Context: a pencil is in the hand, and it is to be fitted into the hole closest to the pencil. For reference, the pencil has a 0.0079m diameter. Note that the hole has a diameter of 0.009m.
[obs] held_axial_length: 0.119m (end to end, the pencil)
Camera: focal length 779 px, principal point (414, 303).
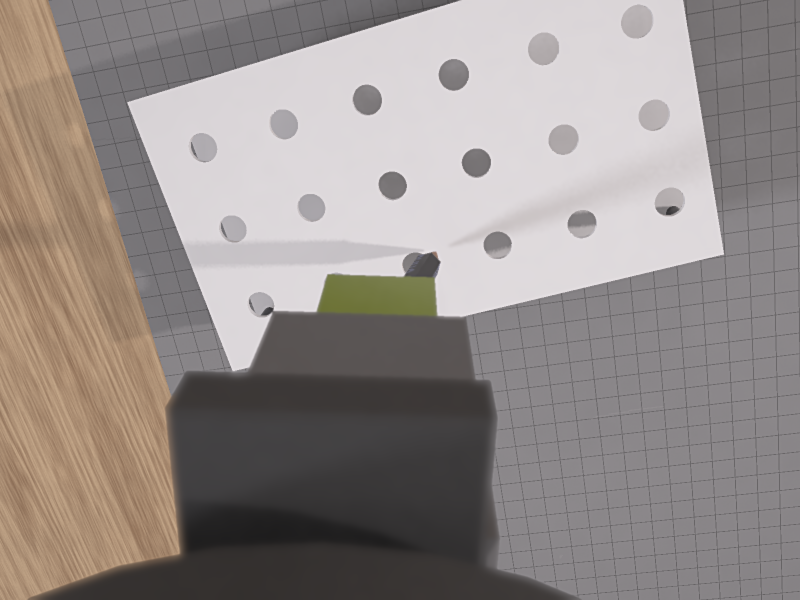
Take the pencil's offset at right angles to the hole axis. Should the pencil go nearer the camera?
No

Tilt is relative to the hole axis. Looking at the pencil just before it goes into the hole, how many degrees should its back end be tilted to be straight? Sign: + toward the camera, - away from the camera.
-2°

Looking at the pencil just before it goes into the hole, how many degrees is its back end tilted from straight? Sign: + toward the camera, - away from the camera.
+2°

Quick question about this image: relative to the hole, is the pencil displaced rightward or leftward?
It's displaced rightward.

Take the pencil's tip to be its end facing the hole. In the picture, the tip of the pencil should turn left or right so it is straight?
left

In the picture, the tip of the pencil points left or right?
right

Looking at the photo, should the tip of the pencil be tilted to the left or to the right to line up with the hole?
To the left.
